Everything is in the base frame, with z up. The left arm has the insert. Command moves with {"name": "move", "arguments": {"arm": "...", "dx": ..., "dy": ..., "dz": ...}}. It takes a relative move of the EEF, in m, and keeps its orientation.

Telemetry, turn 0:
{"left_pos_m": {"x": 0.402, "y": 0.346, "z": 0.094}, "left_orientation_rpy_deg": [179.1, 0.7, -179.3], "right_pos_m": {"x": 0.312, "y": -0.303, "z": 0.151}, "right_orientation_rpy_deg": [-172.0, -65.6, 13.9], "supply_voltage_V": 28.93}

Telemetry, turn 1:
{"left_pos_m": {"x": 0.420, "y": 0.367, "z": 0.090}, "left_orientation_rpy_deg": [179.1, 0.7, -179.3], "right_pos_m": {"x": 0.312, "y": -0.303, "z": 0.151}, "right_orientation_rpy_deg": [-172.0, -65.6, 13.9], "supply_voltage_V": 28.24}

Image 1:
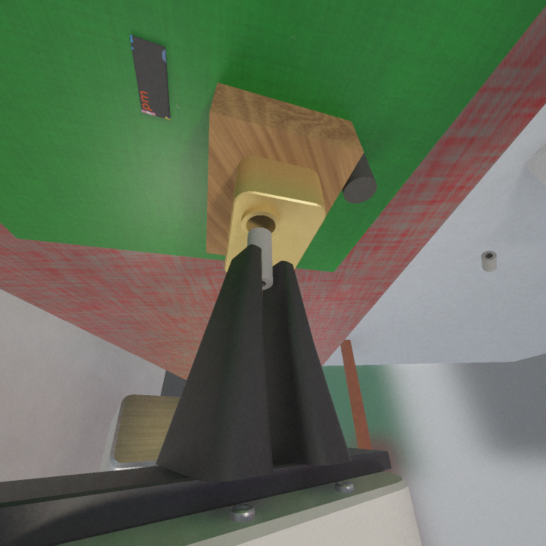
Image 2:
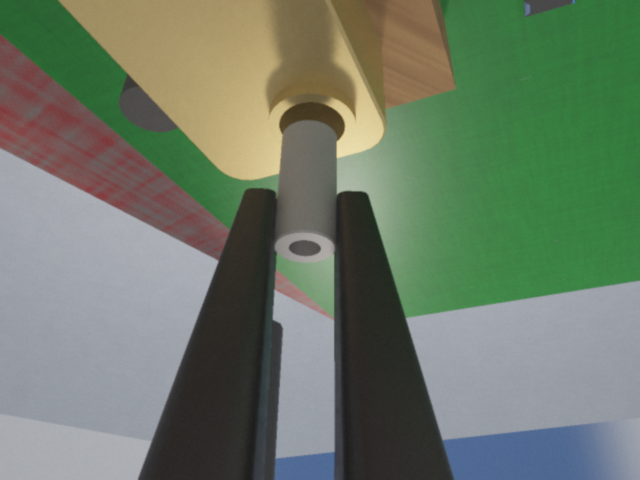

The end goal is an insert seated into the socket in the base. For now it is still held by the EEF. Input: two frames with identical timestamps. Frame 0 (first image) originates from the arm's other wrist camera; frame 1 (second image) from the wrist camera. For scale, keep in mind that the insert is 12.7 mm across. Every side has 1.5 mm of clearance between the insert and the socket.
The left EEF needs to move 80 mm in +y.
{"name": "move", "arguments": {"arm": "left", "dx": 0.000, "dy": 0.080, "dz": 0.000}}
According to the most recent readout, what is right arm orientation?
[-172.0, -65.6, 13.9]
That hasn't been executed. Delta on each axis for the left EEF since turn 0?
{"x": 0.018, "y": 0.021, "z": -0.004}
